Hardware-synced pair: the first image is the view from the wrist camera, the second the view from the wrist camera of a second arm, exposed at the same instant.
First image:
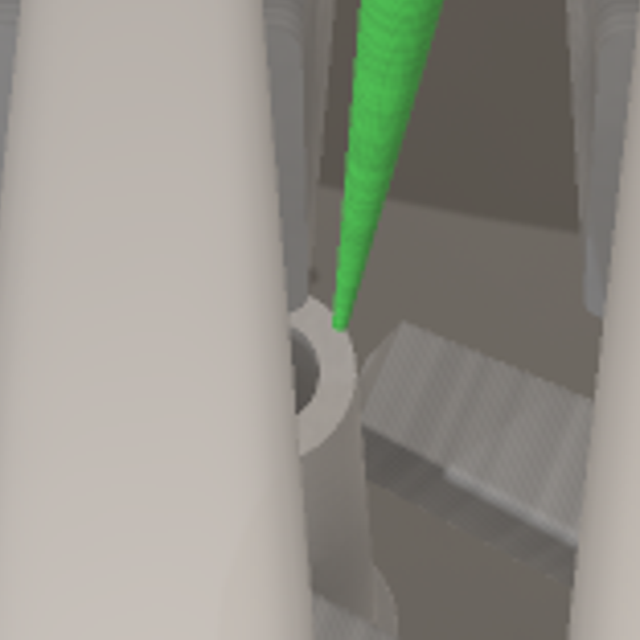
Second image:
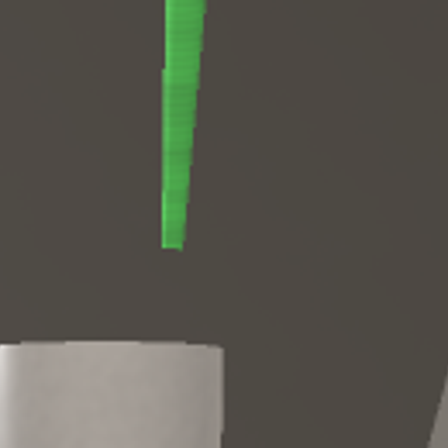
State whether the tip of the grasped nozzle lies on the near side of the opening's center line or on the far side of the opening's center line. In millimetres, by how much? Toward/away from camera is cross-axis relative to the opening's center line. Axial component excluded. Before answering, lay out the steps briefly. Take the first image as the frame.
The first image: tip at (340,324), opening at (264,373)
The second image: tip at (172,248), opening at (103,349)
Let g be the gap along the axis, d the offset away from the first image's camera, and s the offset to the right in the first image
s ≈ 5.4 mm
In the first image it looks 2.1 mm out along the axis: 0.38 g + 0.92 d - 0.04 s = 2.1
In the second image it looks 4.8 mm out along the axis: 1.0 g - 0.03 d + 0.05 s = 4.8
Solving: g = 4.5 mm, d = 0.6 mm
So: Far side, 0.6 mm
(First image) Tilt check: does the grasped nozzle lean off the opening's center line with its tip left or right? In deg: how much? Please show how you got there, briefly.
Tip at (340,324)
30 mm back along its center line: (381,106)
If it were straight, that would be at (319,104)
The difference has a component of 60.9 px right
At about 17.98 px/mm, that's 60.9 / 17.98 = 3.4 mm
Its tail end leans asin(3.4 / 30) = 7° that way, so its tip points left
So: Left, 7°
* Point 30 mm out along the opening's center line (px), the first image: (230,167)
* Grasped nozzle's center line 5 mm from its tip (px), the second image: (178,140)
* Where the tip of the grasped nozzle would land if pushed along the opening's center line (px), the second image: (171,344)
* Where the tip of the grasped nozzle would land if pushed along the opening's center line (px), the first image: (342,351)
